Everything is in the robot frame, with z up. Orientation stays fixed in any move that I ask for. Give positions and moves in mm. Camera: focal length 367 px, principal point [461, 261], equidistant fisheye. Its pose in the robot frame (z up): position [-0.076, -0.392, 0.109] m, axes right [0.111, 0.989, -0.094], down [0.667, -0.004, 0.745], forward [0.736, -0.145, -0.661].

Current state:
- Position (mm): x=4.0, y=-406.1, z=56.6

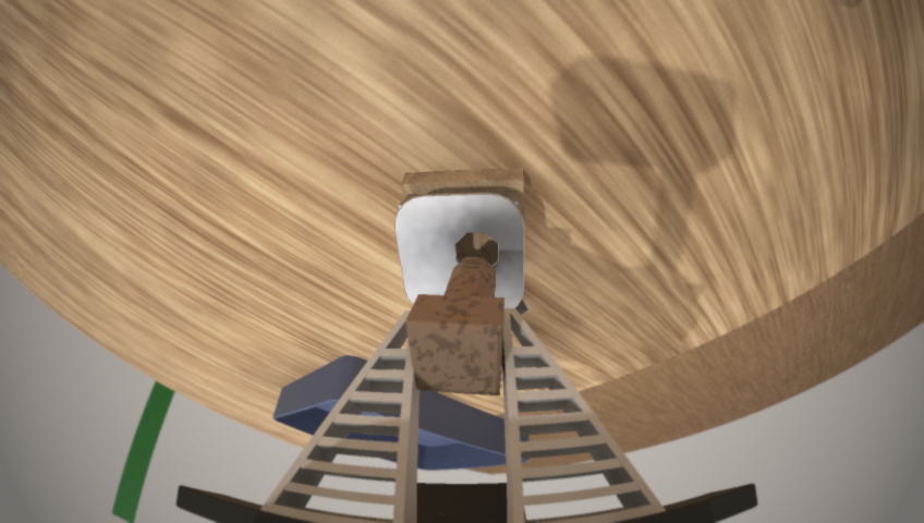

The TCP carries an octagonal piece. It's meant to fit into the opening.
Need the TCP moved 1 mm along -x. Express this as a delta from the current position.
x=-1.0, y=0.0, z=0.0
